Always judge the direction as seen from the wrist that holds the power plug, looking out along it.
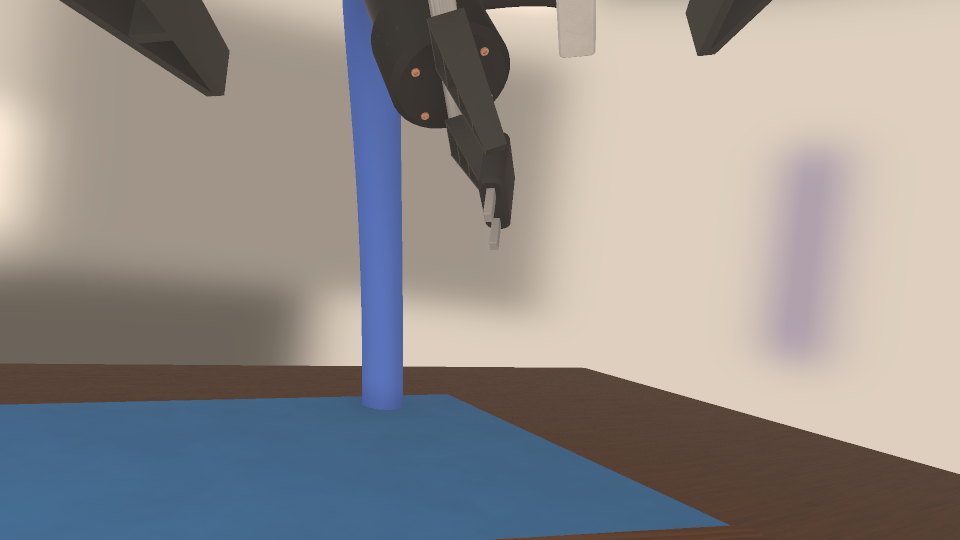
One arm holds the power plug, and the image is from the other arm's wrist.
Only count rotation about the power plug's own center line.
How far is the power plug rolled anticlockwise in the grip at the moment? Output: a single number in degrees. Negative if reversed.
-4
